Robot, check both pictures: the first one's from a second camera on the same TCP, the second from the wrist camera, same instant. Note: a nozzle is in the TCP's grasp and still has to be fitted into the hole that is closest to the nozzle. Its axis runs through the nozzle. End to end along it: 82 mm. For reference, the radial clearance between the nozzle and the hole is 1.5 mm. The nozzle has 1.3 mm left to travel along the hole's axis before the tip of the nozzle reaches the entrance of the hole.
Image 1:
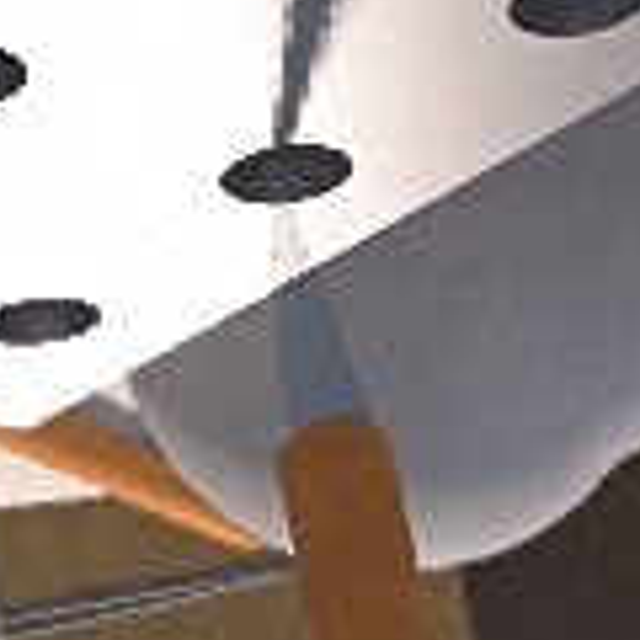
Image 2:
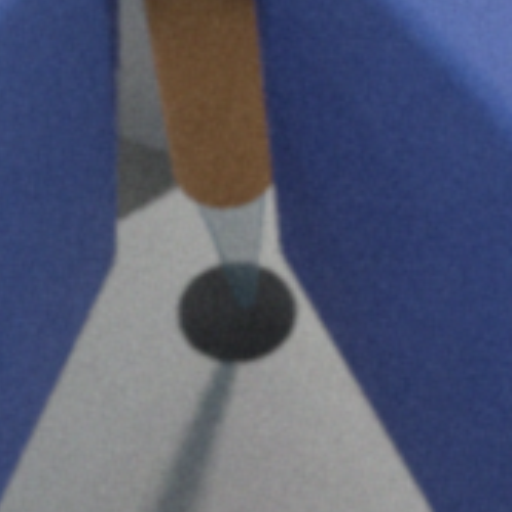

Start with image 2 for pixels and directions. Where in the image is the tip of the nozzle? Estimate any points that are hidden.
(246, 301)
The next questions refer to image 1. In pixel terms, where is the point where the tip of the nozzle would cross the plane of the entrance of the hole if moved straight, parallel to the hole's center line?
(275, 177)
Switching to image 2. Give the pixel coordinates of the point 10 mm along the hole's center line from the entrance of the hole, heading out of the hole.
(232, 225)
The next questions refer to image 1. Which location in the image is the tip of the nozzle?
(278, 196)
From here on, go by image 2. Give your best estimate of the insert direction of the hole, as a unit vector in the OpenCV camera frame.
[0.03, 0.69, 0.73]
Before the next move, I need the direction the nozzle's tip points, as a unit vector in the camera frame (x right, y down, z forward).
[0.08, 0.65, 0.76]
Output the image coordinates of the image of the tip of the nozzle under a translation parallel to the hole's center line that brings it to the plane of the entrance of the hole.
(247, 311)
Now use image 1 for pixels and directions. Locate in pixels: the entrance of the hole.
(286, 175)
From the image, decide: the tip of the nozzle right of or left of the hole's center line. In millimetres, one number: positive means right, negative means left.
-0.7
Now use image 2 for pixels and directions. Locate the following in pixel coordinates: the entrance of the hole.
(237, 311)
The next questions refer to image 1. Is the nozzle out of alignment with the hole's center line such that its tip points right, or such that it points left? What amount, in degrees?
left, 2.4°
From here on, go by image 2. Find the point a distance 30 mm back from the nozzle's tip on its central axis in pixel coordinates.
(206, 34)
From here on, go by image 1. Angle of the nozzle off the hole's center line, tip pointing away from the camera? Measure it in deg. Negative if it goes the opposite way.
+3.3
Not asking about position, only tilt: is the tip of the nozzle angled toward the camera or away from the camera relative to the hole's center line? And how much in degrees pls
away, 3.3°
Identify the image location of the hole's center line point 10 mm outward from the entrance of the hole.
(312, 330)
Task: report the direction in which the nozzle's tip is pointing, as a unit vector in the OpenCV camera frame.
[-0.25, -0.90, 0.35]
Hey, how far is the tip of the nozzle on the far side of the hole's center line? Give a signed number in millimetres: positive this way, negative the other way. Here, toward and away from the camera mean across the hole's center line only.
+0.1
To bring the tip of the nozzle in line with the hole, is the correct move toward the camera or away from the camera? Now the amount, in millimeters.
toward, 0.1 mm
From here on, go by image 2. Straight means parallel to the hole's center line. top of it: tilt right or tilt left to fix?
right
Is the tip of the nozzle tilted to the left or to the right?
The tip is tilted to the right.
